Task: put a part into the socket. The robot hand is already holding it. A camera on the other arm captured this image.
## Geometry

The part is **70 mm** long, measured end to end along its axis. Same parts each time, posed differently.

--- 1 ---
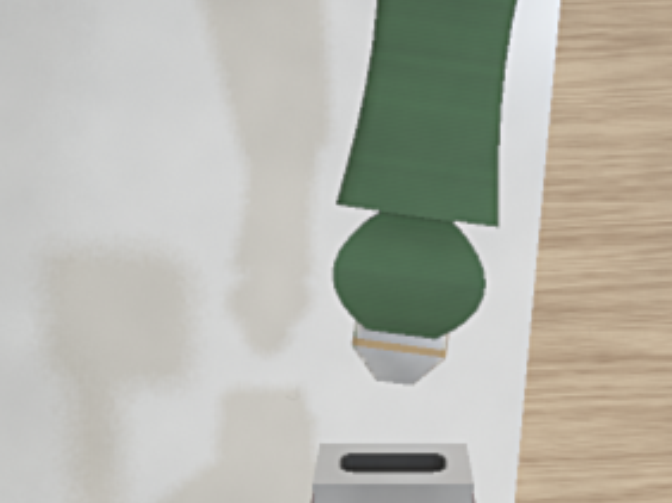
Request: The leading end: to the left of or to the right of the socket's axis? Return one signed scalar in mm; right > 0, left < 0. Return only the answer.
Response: 0.2

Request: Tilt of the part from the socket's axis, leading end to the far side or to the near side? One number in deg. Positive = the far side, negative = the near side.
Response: -7

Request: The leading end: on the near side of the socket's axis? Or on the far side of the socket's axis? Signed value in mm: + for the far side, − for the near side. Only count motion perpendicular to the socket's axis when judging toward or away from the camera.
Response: 4.9

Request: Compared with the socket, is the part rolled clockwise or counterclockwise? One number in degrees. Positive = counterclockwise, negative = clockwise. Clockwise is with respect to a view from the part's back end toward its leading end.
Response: -2

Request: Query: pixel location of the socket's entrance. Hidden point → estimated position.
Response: (393, 462)

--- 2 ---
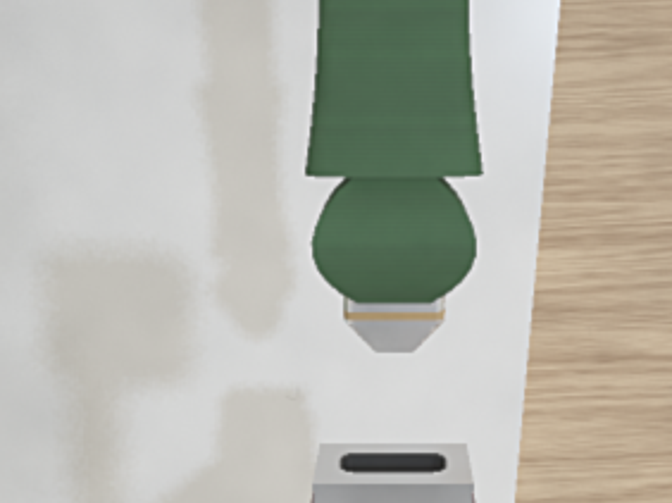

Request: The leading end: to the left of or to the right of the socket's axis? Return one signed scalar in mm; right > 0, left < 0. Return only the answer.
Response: 0.2

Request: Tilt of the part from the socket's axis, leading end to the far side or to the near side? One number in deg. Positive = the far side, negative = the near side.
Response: 0

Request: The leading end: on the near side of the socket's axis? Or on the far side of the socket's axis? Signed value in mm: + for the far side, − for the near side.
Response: 0.3

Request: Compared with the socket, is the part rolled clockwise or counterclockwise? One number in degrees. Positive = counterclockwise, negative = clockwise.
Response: 0

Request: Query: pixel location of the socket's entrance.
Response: (393, 462)

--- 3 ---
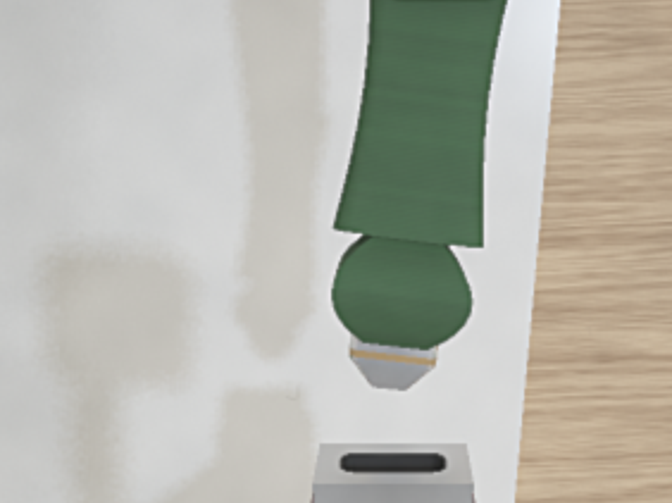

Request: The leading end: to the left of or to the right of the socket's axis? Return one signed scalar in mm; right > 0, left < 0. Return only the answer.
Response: -0.7

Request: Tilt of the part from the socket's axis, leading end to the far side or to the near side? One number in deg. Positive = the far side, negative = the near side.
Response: -3

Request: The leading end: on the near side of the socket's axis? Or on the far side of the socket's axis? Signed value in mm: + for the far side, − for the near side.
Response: 15.3

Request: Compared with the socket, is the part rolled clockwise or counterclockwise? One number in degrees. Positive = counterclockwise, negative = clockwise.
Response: 0

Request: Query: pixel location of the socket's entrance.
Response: (393, 462)

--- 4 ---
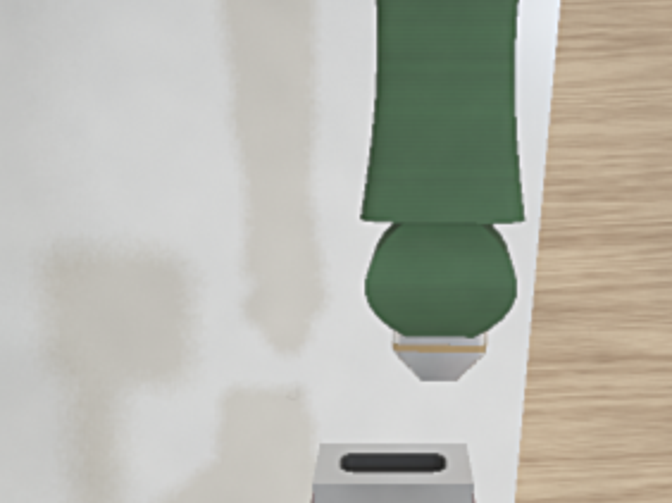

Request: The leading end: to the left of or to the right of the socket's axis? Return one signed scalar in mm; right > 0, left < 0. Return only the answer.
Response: 6.7

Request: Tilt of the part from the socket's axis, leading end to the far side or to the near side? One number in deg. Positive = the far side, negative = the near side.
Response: 0

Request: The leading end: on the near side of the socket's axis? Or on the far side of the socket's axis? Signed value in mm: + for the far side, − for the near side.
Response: 7.6

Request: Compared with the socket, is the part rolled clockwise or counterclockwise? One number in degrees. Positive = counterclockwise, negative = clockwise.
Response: -3

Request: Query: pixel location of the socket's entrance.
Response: (393, 462)

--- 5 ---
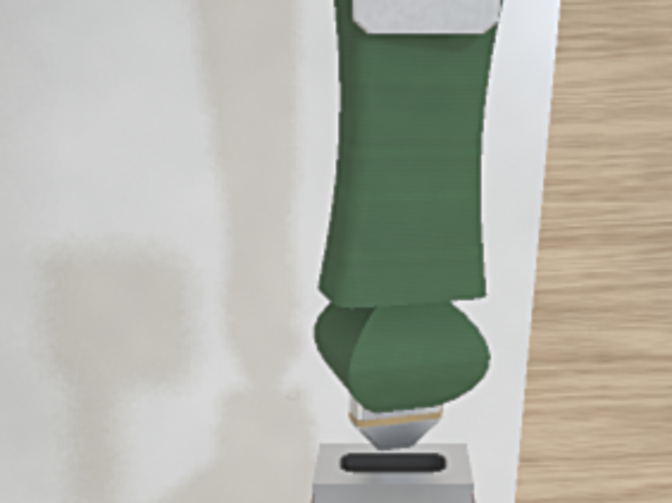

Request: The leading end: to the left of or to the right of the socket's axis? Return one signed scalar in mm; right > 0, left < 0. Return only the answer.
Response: 0.1

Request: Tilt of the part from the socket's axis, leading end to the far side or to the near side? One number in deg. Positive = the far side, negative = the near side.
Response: 3

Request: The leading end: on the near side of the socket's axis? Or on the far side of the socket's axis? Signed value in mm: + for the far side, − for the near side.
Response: 3.3

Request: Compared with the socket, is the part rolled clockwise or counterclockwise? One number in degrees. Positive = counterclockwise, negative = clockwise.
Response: 21

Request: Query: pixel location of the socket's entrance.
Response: (393, 462)

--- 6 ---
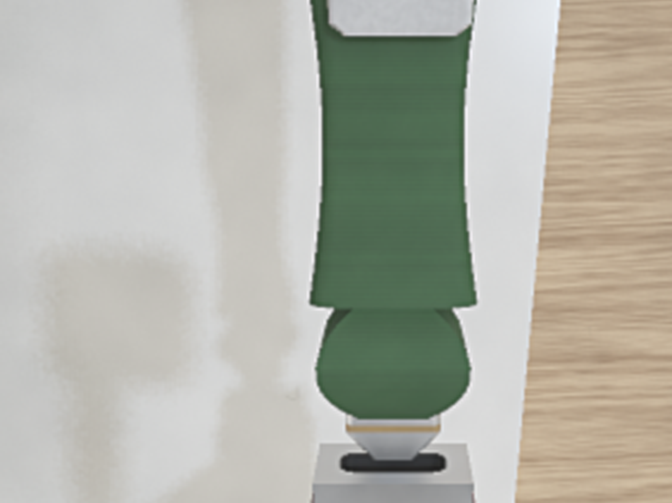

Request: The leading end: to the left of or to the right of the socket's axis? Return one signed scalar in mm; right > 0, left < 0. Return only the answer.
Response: 0.0

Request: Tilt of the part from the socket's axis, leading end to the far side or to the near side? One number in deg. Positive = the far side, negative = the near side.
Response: 0

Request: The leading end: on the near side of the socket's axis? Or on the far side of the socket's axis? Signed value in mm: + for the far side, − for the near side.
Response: 0.0

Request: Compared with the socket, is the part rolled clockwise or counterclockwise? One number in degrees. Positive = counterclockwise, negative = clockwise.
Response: 0

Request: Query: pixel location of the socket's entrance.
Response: (393, 462)

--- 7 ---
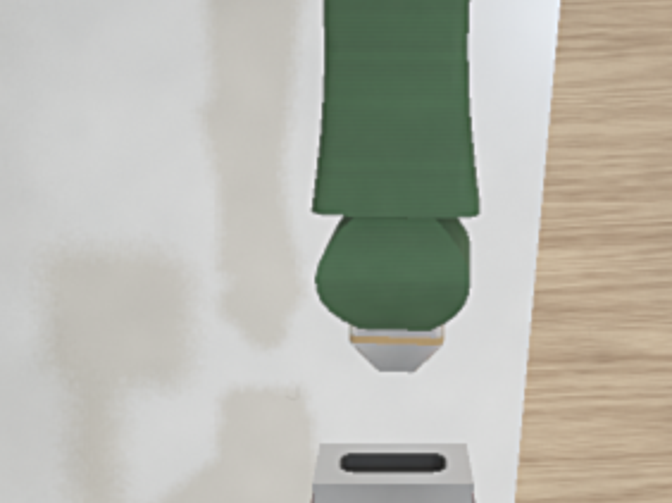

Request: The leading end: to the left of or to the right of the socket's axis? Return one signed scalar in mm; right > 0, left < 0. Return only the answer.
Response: 0.5

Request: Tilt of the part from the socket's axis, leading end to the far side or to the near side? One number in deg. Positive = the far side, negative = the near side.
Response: 5

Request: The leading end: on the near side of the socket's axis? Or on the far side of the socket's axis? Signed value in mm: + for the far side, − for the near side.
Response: 6.7

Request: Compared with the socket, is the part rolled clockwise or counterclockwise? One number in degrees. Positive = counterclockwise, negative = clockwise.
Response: -4

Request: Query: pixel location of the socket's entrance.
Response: (393, 462)
